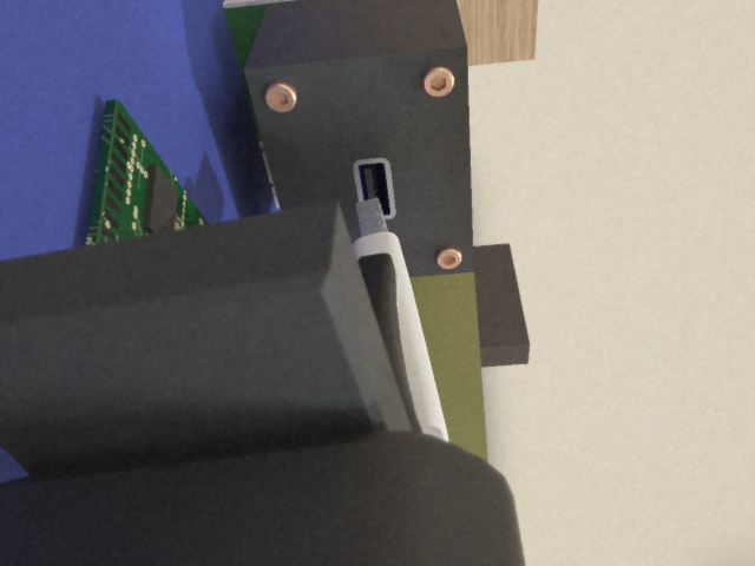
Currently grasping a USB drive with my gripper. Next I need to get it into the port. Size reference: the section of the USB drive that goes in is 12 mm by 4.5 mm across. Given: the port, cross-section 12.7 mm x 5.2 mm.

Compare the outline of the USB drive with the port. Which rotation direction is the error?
Counterclockwise

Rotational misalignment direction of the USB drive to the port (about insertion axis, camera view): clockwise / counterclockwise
counterclockwise

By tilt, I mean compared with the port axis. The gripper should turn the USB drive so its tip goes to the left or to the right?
So the tip goes to the right.

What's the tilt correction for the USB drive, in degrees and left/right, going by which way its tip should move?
9° right

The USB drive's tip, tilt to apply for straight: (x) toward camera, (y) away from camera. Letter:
y

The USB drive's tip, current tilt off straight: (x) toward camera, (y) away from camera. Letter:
x
